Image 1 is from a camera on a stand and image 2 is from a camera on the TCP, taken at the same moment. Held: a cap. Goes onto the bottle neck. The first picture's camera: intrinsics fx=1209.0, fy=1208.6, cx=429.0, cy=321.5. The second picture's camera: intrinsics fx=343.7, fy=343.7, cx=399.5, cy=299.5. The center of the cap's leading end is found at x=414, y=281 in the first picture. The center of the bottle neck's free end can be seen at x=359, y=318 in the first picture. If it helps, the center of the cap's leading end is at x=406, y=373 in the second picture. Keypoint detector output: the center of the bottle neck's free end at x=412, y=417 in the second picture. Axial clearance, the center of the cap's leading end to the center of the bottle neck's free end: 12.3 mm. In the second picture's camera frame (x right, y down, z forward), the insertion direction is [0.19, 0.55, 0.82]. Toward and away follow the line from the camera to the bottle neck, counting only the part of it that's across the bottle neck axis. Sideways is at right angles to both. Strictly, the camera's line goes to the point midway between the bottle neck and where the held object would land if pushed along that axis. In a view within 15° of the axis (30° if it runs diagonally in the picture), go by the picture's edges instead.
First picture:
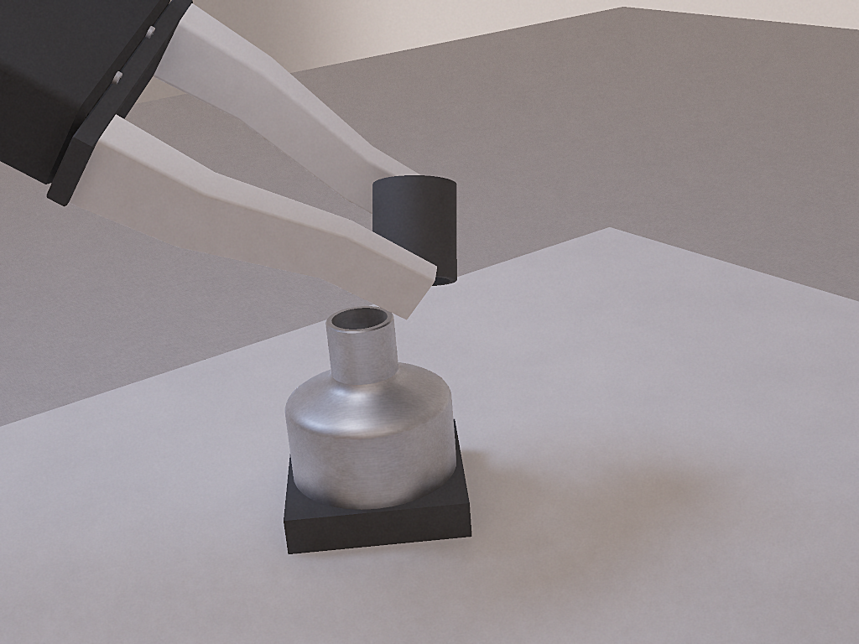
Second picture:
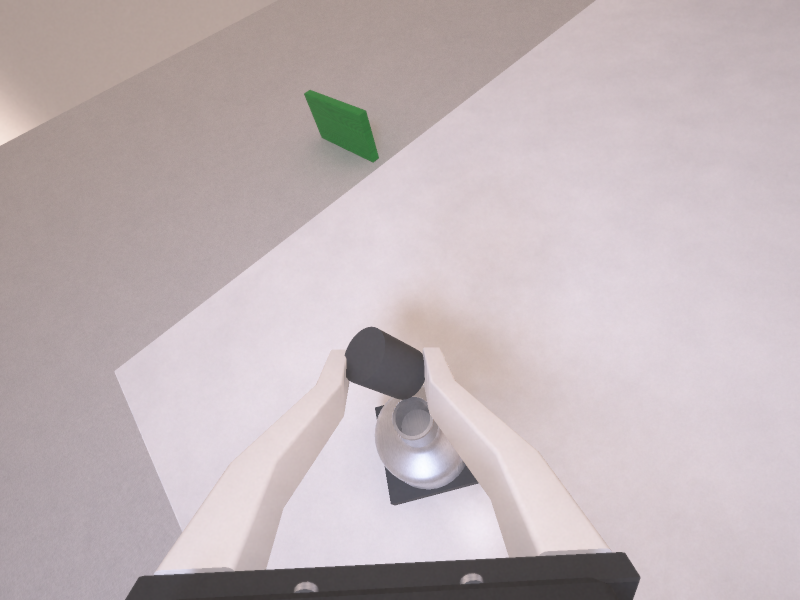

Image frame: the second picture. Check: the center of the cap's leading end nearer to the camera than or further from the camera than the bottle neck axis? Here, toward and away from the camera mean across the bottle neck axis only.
Further

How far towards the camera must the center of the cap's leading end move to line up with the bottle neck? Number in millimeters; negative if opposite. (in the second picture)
17.4

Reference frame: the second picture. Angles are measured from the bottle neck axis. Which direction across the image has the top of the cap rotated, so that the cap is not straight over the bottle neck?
Left

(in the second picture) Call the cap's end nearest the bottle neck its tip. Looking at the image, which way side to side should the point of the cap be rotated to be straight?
Left
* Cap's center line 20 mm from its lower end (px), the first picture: x=414, y=219
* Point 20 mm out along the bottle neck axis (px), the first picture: x=353, y=260
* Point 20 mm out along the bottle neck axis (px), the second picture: x=405, y=405
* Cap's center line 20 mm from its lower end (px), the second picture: x=380, y=361
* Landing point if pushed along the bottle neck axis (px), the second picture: x=410, y=381
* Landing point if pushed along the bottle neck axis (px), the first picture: x=417, y=316

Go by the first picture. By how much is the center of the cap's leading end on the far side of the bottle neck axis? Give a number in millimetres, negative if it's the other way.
-3.2
